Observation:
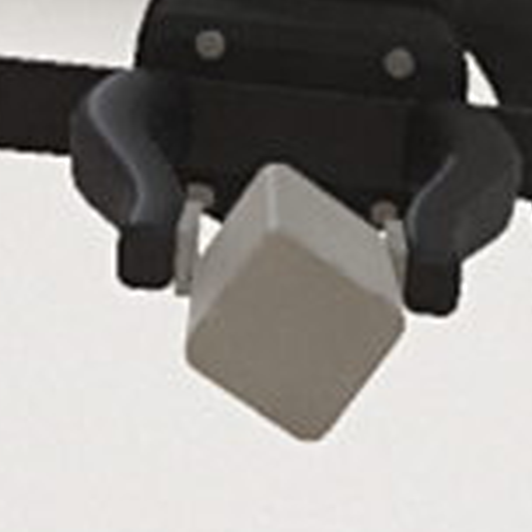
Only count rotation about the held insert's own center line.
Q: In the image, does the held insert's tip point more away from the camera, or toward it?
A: toward
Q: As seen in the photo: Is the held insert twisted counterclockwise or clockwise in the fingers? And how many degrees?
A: 31 deg clockwise
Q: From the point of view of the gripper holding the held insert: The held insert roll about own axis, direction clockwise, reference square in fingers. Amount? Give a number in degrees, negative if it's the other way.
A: -31
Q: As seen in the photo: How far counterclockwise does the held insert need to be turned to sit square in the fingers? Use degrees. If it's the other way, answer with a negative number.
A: 31
